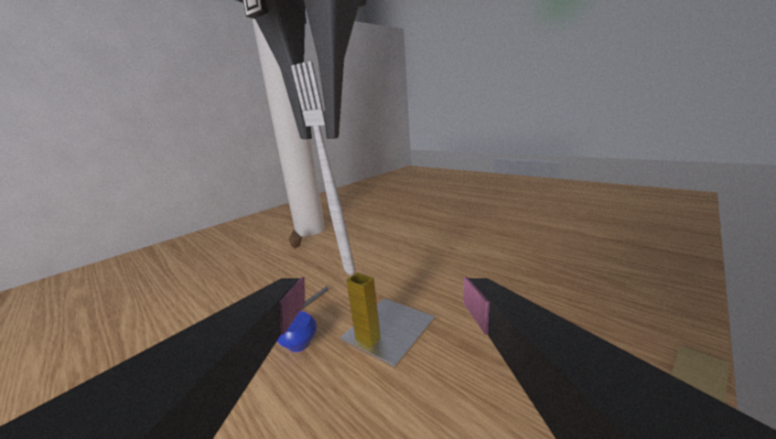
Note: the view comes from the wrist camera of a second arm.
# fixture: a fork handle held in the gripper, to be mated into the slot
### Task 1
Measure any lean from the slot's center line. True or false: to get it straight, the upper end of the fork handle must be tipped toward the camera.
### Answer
False
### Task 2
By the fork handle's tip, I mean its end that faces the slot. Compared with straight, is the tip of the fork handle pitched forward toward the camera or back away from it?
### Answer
The tip is pitched back away from the camera.
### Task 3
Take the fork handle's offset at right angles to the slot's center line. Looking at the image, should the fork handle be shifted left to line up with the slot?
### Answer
No
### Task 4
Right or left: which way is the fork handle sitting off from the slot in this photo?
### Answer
left
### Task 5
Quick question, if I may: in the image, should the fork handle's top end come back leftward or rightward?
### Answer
It should come back 3.9° rightward.
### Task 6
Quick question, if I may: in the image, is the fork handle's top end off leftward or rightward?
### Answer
It is off 3.9° leftward.
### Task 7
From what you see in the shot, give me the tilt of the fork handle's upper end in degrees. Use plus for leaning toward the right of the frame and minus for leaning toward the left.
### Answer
-3.9°
